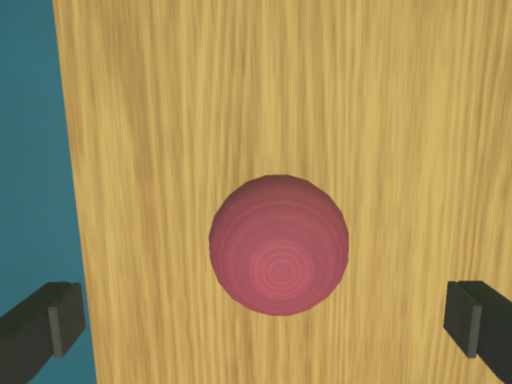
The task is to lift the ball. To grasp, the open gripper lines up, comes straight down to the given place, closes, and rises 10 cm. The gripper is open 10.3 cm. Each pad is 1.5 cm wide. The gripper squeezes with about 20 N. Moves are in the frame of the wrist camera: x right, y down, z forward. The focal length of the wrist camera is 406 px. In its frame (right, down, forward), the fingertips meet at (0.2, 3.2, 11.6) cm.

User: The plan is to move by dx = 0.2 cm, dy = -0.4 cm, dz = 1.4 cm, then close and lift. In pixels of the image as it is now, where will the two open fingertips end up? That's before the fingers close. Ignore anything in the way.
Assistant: (107, 280) and (429, 279)

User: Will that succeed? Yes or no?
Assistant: No

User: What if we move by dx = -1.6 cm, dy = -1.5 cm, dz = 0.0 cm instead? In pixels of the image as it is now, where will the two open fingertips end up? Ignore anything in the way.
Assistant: (30, 254) and (389, 252)

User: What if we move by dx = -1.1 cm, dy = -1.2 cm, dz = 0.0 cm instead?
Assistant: (45, 262) and (404, 261)

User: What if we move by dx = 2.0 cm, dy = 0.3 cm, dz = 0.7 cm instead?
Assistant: (158, 310) and (500, 309)
